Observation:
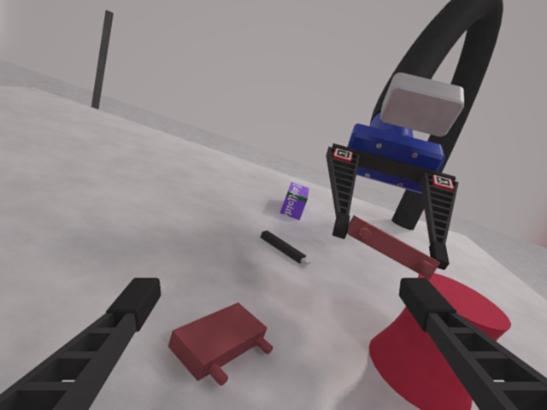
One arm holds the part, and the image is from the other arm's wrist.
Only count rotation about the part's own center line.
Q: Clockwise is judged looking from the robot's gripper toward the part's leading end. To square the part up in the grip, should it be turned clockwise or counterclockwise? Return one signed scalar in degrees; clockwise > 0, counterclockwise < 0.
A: 12.2

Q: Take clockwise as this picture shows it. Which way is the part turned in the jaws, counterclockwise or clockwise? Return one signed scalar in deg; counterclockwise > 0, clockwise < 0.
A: -12.2

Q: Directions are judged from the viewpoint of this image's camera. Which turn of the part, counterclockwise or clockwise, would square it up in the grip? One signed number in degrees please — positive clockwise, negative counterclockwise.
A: -12.2
